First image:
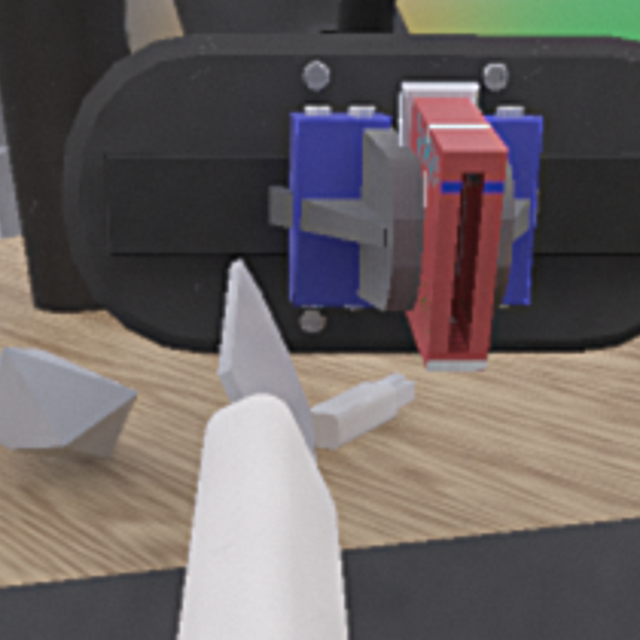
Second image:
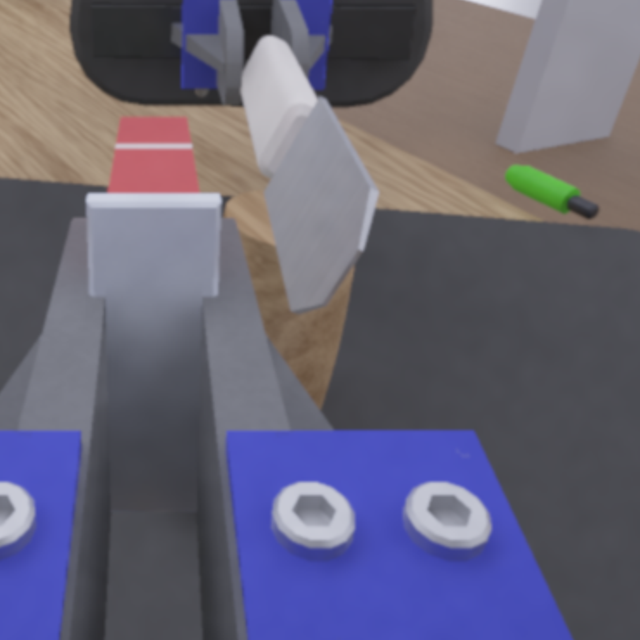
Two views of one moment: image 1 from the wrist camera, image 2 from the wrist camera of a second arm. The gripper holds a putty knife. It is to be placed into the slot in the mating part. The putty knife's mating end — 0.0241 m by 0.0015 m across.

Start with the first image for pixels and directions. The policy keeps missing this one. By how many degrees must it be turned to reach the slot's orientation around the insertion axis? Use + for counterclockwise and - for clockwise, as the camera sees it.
-25°
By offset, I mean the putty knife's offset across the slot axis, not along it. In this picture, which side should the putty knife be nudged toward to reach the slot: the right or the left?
It should be nudged toward the right.
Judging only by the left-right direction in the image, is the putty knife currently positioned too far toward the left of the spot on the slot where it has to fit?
Yes
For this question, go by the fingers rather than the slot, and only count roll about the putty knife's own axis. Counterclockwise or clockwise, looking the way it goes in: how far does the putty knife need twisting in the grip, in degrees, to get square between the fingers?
clockwise, 25 degrees
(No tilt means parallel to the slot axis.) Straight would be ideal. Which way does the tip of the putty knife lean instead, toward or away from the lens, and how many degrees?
Away from the lens, 4°
